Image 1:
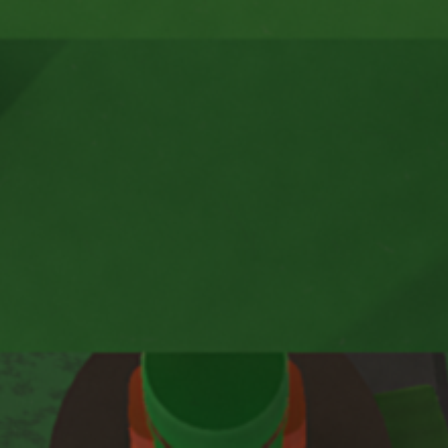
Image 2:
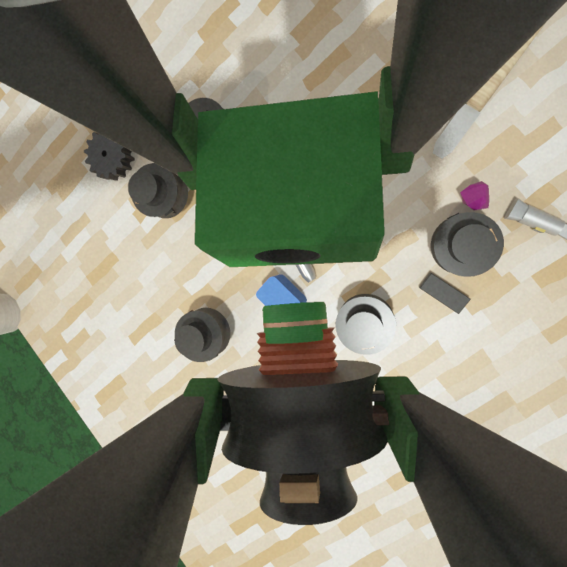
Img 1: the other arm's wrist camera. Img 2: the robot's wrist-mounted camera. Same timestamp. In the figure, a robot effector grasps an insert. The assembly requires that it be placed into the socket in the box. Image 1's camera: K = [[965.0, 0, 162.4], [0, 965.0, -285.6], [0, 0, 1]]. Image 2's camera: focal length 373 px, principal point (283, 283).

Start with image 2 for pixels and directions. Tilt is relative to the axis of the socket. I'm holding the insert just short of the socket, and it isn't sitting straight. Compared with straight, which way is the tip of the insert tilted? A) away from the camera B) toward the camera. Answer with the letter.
B
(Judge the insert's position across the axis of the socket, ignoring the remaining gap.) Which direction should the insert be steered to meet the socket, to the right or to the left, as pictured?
It should be steered to the left.
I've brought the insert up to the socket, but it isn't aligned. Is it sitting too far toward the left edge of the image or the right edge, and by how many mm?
The right edge, 1.8 mm
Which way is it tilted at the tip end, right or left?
left
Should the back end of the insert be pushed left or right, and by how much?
Left, 4°
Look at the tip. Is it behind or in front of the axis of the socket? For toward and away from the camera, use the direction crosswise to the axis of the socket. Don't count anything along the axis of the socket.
In front
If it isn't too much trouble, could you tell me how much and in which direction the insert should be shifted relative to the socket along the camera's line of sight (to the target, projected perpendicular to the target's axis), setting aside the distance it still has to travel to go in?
2.3 mm away from the camera
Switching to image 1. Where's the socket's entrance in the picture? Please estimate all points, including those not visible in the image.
(198, 252)
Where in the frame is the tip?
(214, 356)
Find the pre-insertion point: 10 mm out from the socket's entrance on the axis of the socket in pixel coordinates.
(197, 312)
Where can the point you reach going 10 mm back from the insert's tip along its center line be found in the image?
(216, 407)
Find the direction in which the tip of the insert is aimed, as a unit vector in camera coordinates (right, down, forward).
[-0.05, -0.93, -0.37]
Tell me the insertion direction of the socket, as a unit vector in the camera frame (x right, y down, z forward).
[0.00, -0.96, -0.30]
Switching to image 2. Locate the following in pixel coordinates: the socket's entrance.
(287, 256)
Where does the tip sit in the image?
(293, 303)
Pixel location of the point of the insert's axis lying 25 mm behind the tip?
(300, 387)
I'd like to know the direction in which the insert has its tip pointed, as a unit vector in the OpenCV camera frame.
[-0.07, -0.99, 0.08]
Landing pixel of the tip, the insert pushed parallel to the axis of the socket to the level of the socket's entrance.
(293, 255)
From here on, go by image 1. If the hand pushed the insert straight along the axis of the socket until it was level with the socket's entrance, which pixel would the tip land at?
(216, 265)
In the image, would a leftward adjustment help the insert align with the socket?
Yes
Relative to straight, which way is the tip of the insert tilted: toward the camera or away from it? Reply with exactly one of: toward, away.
toward
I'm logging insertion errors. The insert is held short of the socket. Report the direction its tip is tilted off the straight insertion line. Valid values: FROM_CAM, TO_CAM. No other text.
TO_CAM
